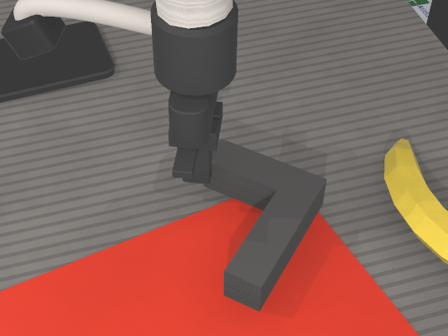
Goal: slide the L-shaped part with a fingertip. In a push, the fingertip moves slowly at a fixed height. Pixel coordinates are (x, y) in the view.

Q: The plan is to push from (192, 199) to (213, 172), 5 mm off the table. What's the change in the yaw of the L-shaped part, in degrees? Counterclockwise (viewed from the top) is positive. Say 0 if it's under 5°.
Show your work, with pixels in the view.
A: In the view, it goes mostly up.
The center of mass is at (265, 213). Projected to the push's height, it's at (265, 221).
The push's line passes left of the center of mass.
Pushing up, left of the center of mass, turns it clockwise.
Answer: -15
